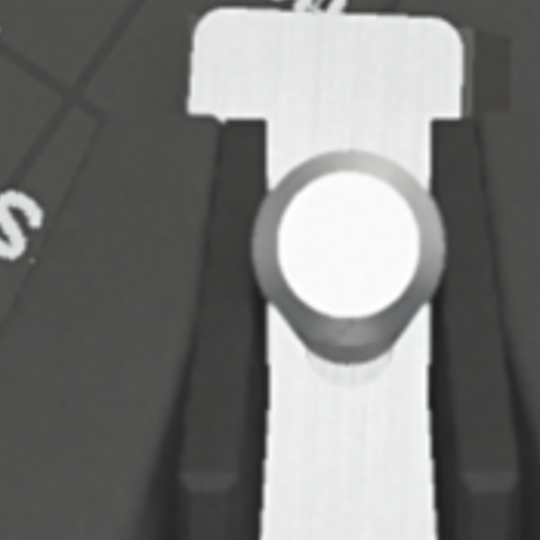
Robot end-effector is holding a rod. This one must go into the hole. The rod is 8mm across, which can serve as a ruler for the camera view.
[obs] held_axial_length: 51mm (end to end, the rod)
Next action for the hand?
It's lined up and straight, so guide it straight in.
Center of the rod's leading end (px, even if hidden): (348, 299)
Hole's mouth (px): (349, 340)
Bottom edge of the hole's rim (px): (349, 388)
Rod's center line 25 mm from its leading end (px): (348, 277)
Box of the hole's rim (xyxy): [304, 293, 394, 387]
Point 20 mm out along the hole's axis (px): (349, 333)
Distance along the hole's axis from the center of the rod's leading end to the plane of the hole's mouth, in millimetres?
Hard to tell when looking along the axis: about 75 to 99 mm. A side view would help.
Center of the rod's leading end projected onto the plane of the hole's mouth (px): (348, 339)
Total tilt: 0°
